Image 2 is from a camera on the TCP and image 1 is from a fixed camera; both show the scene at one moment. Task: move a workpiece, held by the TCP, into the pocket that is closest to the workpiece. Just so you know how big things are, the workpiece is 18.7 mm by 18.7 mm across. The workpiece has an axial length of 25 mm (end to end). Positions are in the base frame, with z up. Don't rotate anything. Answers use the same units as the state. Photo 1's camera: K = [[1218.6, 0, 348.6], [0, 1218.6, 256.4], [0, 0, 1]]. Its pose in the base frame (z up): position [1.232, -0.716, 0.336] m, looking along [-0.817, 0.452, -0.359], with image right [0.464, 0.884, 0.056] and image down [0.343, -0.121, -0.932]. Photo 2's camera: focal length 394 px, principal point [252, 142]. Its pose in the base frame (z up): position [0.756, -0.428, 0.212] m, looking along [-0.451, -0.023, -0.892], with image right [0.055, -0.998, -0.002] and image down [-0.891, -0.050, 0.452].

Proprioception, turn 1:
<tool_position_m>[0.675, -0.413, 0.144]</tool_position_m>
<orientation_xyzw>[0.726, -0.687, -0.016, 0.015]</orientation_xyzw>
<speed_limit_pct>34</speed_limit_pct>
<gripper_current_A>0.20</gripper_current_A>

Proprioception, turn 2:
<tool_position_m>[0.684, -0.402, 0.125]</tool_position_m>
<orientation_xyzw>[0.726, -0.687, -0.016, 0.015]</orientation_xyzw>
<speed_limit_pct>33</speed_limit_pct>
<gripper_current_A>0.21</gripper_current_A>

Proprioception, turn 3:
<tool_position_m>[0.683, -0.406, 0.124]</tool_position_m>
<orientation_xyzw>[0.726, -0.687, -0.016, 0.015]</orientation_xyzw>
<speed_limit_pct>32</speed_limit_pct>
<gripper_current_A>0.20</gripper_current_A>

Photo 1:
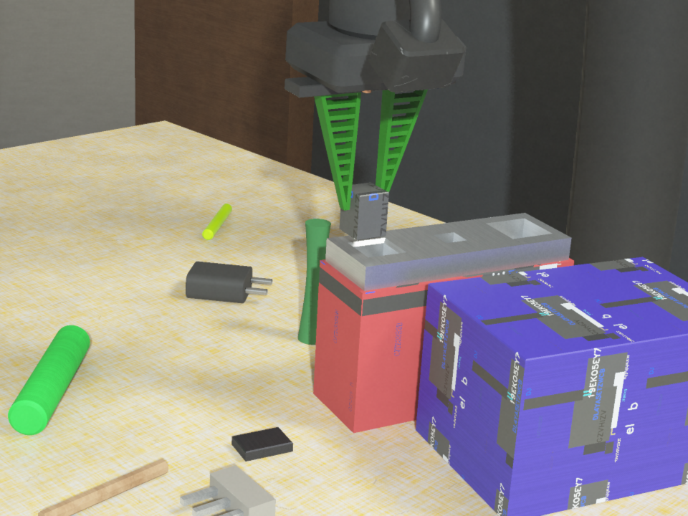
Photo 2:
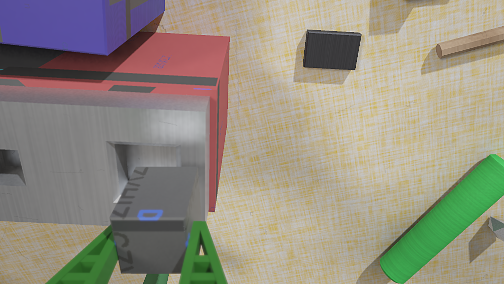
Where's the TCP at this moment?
[0.683, -0.406, 0.124]
